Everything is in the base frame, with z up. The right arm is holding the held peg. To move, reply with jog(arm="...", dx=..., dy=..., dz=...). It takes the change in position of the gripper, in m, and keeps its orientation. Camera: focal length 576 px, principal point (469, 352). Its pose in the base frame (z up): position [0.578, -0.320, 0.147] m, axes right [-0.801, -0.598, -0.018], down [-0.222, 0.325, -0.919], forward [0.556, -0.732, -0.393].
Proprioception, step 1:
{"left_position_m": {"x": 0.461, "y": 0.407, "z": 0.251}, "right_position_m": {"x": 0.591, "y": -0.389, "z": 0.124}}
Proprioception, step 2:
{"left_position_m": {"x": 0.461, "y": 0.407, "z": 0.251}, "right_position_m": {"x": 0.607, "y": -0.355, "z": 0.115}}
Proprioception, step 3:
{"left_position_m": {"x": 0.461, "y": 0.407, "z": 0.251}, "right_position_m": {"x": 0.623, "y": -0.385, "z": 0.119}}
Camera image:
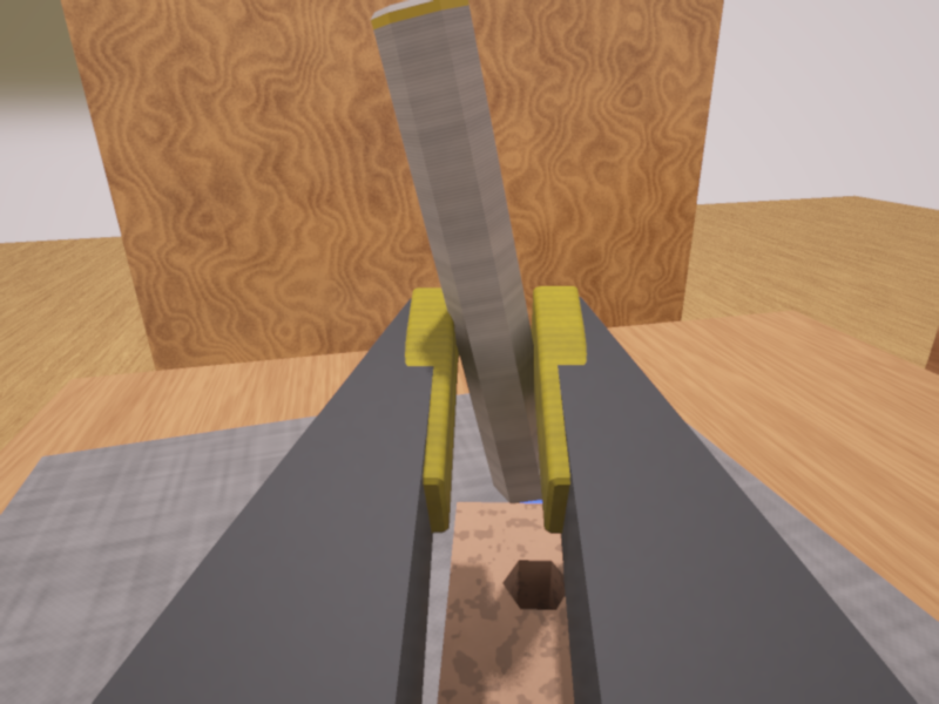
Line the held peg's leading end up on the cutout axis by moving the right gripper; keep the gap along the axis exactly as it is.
jog(arm="right", dx=-0.003, dy=0.001, dz=0.000)
